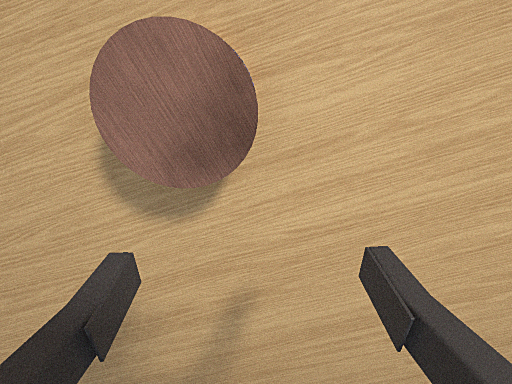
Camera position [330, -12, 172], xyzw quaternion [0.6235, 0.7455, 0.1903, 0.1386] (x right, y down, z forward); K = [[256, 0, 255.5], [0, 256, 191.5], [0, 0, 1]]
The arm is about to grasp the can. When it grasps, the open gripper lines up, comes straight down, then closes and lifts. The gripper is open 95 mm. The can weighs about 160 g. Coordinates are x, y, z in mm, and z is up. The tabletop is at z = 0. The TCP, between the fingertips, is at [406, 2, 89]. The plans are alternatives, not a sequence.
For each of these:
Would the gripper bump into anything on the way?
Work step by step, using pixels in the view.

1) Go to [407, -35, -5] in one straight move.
Path of the gripper's tip: [250, 264] to [199, 169]
Height above the table: 89 mm to -5 mm
After 97 mm, a finger hits the table at [267, 161].
Answer: Yes

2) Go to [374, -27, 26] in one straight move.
Path of the gripper's tip: [250, 264] to [209, 140]
Height above the table: 89 mm to 26 mm
After 66 mm, a finger hits the can at [129, 168].
Answer: Yes

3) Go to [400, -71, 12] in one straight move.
Path of the gripper's tip: [250, 264] to [140, 161]
Height above the table: 89 mm to 12 mm
After 82 mm, a finger hits the can at [237, 167].
Answer: Yes
